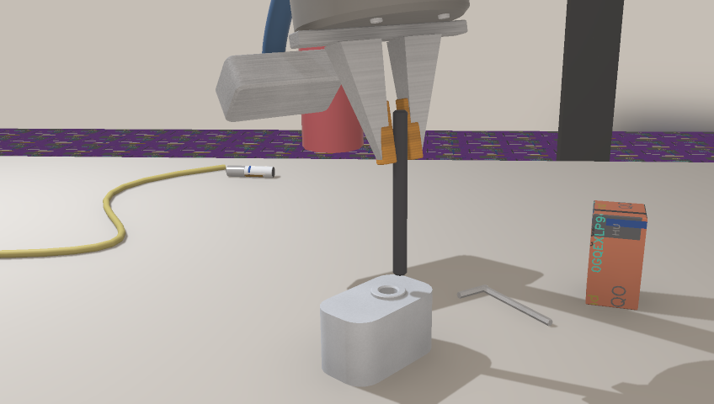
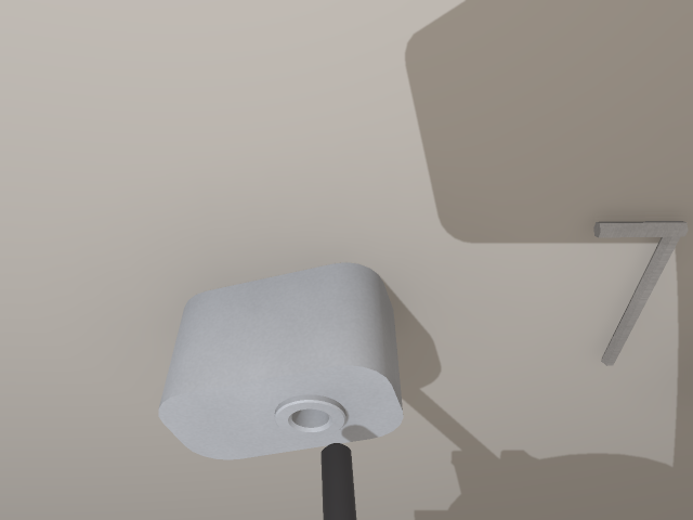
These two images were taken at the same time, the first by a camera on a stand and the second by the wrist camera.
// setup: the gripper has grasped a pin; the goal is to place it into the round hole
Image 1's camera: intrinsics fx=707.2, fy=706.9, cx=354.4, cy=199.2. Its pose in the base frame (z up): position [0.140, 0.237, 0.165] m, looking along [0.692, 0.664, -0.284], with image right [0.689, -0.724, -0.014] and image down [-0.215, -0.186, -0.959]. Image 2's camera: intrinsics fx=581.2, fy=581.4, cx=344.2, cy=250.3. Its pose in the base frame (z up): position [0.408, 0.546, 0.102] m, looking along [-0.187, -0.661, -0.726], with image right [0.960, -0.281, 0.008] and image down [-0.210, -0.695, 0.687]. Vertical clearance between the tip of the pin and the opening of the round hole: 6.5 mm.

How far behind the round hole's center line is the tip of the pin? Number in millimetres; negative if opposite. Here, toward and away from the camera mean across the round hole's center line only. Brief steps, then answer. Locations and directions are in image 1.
Image 1: tip at (399, 274), round hole at (388, 289)
Image 2: tip at (335, 449), round hole at (310, 421)
Let g be the gap along the axis, d the offset away from image 1's camera, and s the offset to the right in image 1
s ≈ 5.3 mm
In image 1 it looks 7.0 mm out along the axis: 0.92 g + 0.4 d = 7.0
In image 2 it looks 5.8 mm out along the axis: 0.86 g - 0.44 d + 0.25 s = 5.8
Solving: g = 6.5 mm, d = 2.5 mm
=> 2.5

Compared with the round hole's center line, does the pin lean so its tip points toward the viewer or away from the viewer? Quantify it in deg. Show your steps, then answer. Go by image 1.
If it were straight, the pin would be seen about 67° from end-on
It's seen about 73° from end-on
Its tail end leans 73 - 67 = 6° away from the viewer, so its tip points toward the viewer
=> 6 degrees toward

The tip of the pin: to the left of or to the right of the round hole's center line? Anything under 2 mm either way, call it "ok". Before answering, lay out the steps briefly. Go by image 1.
Tip at (399, 274), round hole at (388, 289)
Gap along the axis ≈ 6.5 mm
Pushed straight in, it lands at (399, 287)
Its miss has a component of 11.4 px to the right
Scale that way ≈ 2.16 px/mm
Offset = 11.4 / 2.16 = 5.3 mm
=> right

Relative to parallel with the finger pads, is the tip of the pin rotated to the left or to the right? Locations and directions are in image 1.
left

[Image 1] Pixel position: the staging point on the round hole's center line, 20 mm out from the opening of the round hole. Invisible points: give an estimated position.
(388, 248)

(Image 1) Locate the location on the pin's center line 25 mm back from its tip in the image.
(399, 221)

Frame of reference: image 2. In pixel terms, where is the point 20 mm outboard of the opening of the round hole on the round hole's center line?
(306, 510)

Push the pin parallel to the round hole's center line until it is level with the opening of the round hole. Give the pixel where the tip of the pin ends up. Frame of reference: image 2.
(336, 422)

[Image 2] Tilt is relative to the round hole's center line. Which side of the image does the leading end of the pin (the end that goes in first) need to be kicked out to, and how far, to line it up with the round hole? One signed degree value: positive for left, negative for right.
-3°

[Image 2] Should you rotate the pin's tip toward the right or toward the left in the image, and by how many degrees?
Toward the right, 3°

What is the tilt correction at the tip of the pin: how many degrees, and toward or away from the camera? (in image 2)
5° toward the camera

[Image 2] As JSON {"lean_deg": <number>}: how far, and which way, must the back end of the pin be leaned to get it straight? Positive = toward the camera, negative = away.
{"lean_deg": -5}
